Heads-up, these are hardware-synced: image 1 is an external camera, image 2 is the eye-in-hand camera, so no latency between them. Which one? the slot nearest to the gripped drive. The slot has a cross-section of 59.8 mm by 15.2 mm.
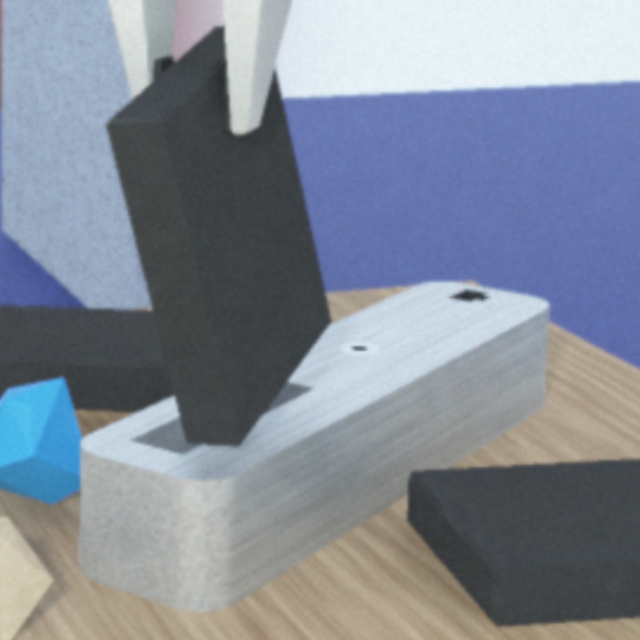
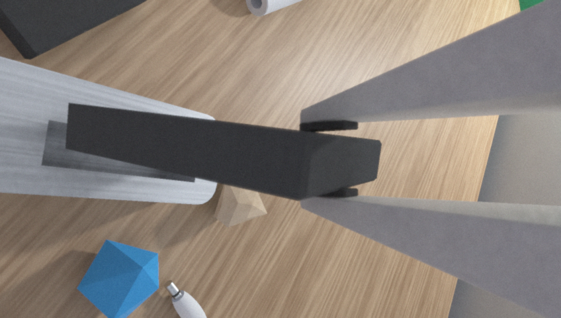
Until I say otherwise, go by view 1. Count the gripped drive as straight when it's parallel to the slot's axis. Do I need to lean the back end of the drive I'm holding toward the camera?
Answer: No.
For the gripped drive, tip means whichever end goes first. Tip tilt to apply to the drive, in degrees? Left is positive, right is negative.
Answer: +13.3°
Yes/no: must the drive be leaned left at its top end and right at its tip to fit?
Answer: no
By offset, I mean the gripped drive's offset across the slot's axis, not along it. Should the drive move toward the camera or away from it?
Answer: away
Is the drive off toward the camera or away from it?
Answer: toward
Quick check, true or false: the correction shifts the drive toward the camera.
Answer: False
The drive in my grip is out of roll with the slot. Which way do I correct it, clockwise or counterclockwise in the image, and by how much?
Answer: Clockwise, by 8.1°.
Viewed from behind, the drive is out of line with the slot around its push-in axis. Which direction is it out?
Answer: Counterclockwise
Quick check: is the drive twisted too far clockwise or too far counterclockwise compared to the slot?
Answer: counterclockwise
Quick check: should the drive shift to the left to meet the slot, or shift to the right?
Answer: It should shift to the left.
